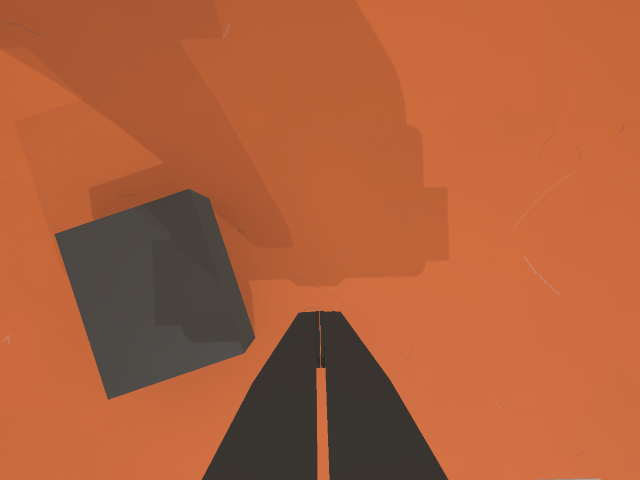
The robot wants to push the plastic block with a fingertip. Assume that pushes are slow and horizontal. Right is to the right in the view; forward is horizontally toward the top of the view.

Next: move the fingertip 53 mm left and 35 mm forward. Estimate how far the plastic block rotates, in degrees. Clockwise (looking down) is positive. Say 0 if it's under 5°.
-29
